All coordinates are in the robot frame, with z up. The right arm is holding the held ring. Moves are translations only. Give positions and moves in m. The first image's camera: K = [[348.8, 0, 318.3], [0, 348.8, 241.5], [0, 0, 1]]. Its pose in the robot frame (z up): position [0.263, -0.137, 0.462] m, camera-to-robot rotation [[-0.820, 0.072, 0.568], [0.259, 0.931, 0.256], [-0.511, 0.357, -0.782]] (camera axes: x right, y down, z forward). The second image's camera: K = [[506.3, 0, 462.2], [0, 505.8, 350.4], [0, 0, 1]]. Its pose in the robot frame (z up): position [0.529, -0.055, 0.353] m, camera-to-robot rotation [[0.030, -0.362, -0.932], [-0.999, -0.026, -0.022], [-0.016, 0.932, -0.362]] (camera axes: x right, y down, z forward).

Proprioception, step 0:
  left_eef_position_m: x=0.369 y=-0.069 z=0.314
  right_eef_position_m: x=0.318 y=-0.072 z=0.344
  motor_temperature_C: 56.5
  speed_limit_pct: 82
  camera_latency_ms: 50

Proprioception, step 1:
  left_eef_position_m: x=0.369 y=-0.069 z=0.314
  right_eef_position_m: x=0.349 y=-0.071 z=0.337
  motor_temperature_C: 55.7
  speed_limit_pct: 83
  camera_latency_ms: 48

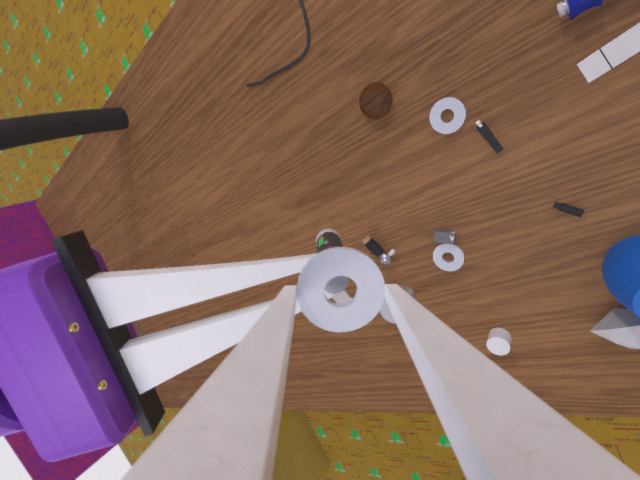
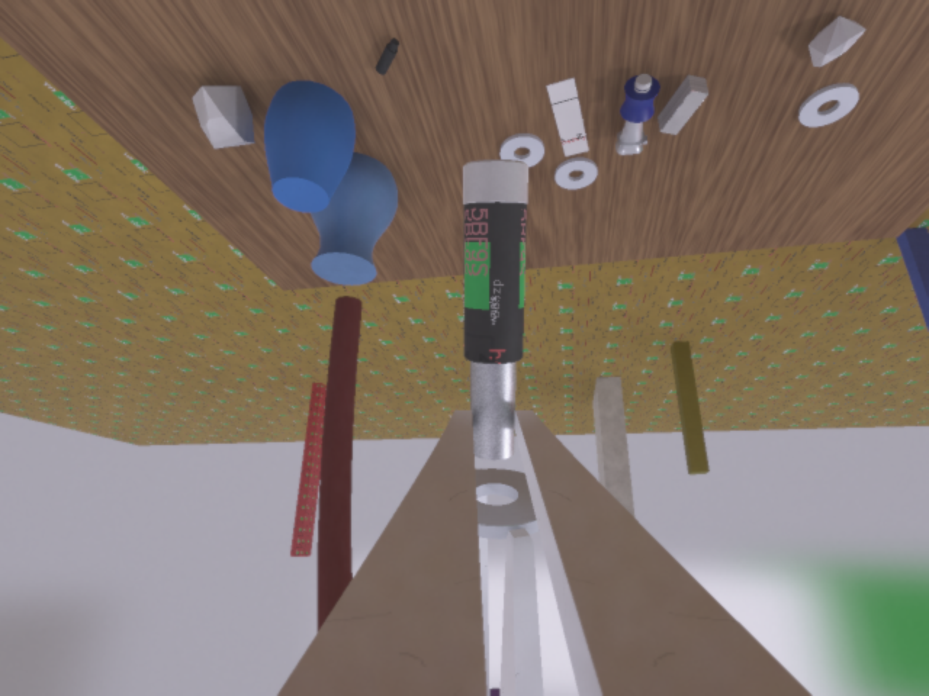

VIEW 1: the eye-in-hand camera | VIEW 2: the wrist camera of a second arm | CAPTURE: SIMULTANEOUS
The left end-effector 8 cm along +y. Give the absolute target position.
x=0.369 y=0.011 z=0.314
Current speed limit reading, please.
83%
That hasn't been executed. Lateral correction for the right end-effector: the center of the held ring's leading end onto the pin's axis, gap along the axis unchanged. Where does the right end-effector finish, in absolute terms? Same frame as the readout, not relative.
x=0.351 y=-0.069 z=0.338
